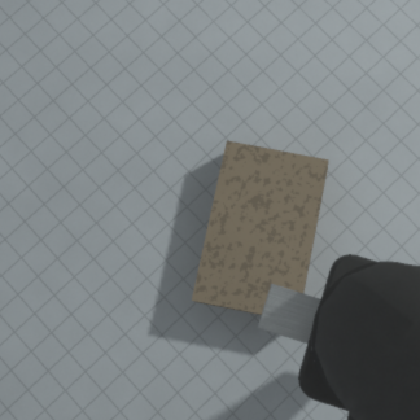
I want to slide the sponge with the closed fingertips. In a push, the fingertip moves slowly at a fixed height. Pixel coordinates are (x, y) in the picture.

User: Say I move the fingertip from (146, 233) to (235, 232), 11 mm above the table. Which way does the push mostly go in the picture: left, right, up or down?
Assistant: right

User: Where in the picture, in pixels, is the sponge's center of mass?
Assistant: (262, 231)

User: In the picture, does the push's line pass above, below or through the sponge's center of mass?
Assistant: Through it

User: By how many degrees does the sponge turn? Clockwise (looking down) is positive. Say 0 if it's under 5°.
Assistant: 0
